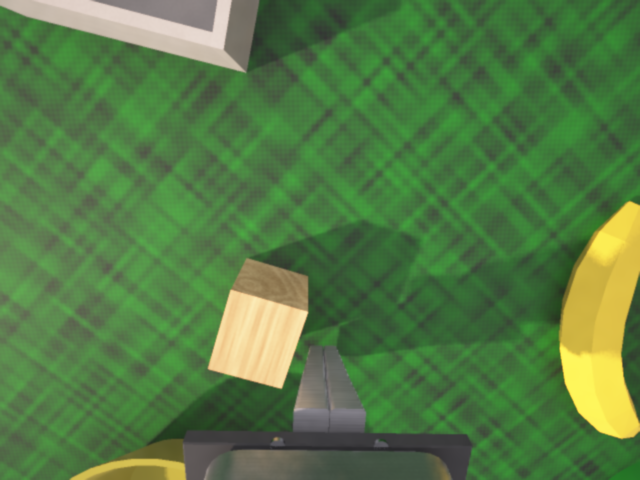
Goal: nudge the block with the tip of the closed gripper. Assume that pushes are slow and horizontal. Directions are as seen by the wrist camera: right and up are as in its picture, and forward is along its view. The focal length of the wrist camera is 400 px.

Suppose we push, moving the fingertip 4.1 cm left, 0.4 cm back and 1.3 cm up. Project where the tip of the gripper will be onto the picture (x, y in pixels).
[235, 335]

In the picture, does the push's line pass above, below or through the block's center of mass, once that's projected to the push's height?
Below it

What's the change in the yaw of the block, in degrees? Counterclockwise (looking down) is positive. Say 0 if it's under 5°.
-63
